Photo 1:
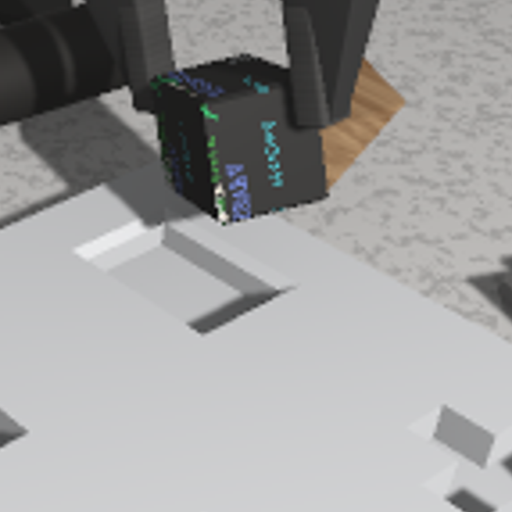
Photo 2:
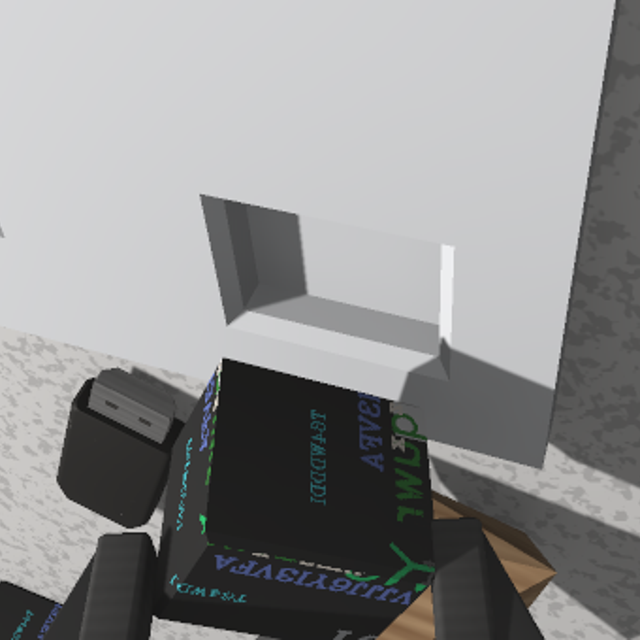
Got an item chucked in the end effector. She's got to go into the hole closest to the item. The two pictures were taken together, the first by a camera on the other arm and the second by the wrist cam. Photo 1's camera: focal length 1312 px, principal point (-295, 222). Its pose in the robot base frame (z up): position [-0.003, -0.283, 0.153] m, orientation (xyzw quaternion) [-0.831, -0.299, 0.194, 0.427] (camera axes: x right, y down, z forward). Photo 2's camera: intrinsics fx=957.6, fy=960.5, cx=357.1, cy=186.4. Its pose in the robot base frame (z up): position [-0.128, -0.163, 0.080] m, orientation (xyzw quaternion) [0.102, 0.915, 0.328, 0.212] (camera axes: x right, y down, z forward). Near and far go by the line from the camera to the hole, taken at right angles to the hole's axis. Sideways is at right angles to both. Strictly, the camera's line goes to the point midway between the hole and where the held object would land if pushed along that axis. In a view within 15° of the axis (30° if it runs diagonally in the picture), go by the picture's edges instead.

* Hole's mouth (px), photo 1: (182, 267)
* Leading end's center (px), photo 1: (243, 194)
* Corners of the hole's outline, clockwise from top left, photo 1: (87, 251), (165, 214), (283, 283), (201, 325)
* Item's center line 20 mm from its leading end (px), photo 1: (228, 87)
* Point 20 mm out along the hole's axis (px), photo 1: (198, 172)
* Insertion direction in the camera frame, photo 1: [0.07, 0.83, 0.56]
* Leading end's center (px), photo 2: (296, 422)
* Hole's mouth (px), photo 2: (328, 290)
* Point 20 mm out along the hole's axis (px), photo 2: (264, 426)
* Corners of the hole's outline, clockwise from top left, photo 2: (216, 208), (436, 255), (434, 368), (238, 320)
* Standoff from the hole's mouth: 11.2 mm
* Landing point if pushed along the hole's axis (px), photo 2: (328, 352)
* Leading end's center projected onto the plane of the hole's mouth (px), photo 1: (233, 246)
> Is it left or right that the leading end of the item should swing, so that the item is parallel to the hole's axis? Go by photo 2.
Right
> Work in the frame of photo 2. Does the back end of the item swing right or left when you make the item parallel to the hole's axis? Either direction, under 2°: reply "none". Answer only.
Left
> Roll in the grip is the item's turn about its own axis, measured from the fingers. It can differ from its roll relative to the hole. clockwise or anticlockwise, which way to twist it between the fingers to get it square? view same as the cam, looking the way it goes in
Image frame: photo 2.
anticlockwise
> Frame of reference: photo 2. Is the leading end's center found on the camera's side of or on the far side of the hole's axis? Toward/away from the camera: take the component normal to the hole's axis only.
Far side
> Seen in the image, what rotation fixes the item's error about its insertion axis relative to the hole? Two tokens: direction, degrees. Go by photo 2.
anticlockwise 27
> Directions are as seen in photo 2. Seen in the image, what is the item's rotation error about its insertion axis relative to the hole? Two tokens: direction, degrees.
clockwise 27
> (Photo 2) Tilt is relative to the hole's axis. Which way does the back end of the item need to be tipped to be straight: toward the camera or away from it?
The back end needs to be tipped away from the camera.
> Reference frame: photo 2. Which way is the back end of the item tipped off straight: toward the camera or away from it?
The back end is tipped toward the camera.
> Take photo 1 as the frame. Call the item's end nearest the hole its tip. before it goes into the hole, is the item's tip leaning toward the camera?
yes
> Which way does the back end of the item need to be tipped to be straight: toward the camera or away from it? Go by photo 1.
The back end needs to be tipped toward the camera.
